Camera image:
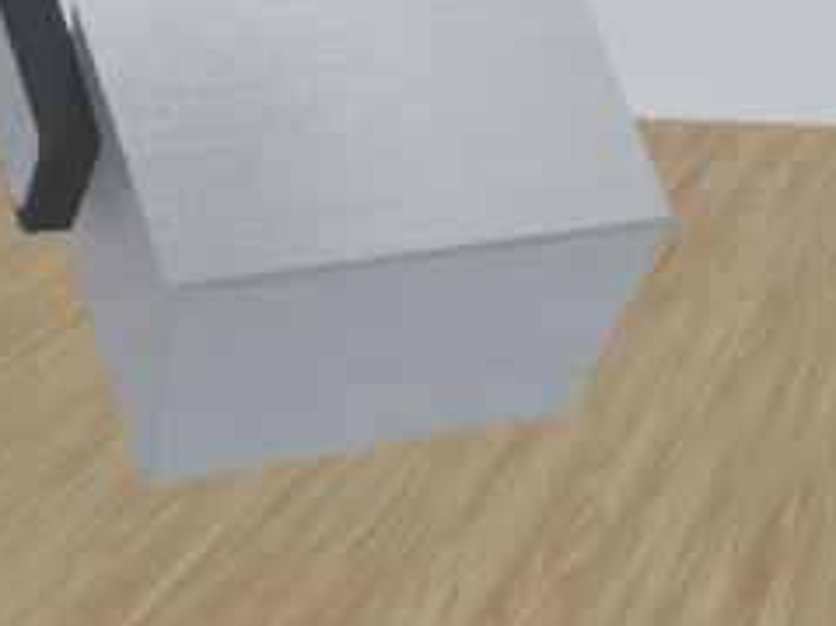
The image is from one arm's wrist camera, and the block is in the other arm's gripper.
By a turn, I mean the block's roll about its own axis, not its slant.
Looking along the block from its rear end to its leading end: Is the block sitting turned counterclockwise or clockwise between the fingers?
Clockwise
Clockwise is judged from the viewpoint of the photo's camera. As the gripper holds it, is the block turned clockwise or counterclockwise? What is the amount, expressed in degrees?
Counterclockwise, 6.9°
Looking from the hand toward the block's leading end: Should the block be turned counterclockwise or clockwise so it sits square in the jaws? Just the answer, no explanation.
Counterclockwise
